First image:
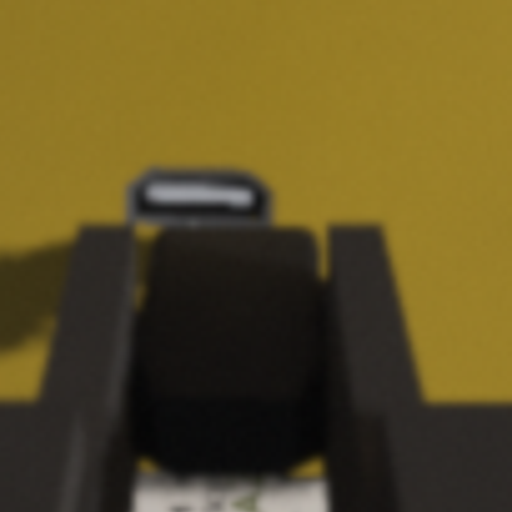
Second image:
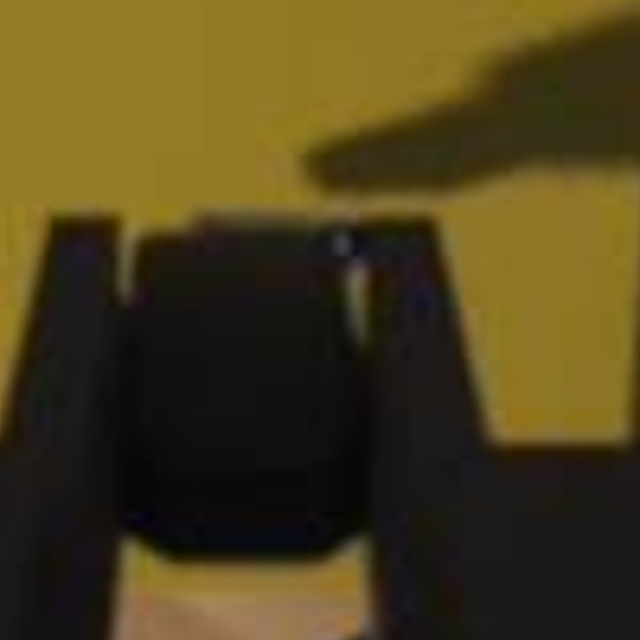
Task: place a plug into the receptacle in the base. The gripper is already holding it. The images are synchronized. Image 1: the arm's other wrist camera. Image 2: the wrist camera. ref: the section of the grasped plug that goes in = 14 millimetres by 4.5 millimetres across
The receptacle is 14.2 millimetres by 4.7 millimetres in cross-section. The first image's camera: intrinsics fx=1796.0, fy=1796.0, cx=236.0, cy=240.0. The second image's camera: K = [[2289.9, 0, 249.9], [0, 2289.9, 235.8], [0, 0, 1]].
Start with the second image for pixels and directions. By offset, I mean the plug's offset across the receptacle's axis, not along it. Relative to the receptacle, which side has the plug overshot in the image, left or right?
Left

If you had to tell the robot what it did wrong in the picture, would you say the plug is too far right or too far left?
I'd say it's too far left.

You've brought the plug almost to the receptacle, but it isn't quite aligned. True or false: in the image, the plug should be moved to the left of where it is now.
False

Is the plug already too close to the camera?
Yes

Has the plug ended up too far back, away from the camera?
No

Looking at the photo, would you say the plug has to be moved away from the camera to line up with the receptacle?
Yes
